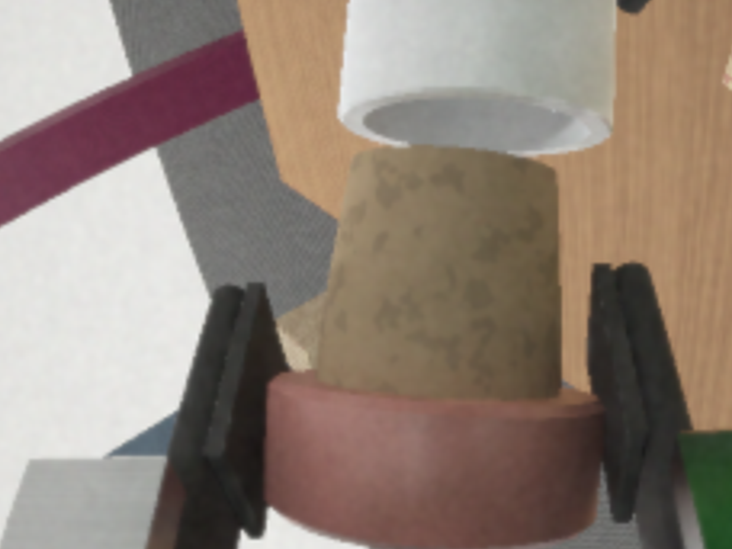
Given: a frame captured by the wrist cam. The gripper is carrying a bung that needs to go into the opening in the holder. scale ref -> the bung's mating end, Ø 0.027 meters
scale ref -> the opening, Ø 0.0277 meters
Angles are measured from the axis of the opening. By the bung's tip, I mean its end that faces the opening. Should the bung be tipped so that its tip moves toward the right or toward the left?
Its tip should move toward the left.
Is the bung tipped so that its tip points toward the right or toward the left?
Its tip points toward the right.
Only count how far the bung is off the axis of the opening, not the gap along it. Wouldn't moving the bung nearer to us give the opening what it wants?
No
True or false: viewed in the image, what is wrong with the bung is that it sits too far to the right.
False
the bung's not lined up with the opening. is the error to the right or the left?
to the left
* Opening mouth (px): (475,128)
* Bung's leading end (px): (454,167)
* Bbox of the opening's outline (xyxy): [363, 98, 587, 152]
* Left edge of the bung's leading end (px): (352,161)
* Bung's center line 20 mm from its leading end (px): (440,345)
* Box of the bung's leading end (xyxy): [352, 145, 557, 185]
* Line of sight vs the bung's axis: 79 degrees
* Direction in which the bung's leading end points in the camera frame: [0.07, -1.00, -0.06]
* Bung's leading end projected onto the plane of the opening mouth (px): (457,112)
